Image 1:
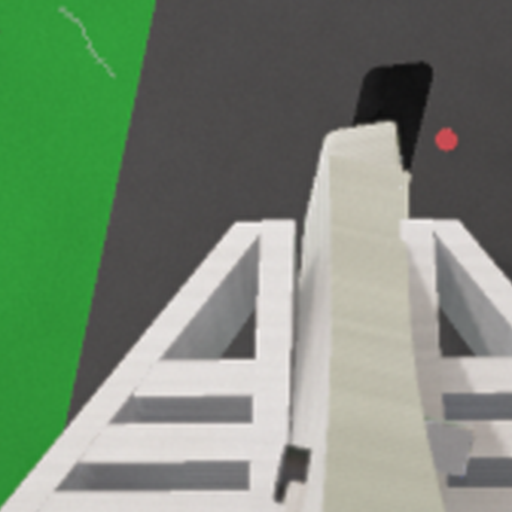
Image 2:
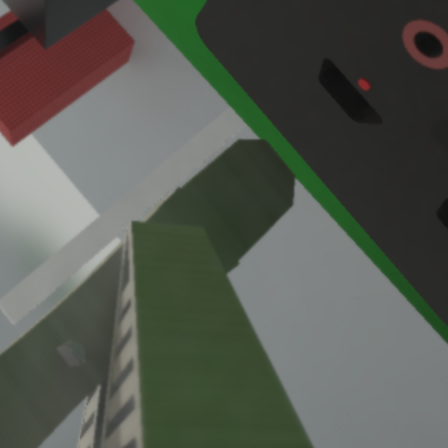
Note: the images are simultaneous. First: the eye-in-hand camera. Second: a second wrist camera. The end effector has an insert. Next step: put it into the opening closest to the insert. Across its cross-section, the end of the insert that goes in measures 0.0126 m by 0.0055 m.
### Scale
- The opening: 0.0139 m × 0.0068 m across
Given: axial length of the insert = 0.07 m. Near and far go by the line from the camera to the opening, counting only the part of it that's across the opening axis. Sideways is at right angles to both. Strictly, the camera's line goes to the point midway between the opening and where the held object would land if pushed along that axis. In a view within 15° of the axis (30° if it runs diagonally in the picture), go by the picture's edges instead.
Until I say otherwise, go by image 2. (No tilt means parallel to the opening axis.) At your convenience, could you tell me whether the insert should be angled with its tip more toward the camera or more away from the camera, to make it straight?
Toward
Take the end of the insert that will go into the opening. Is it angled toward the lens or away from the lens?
Away from the lens
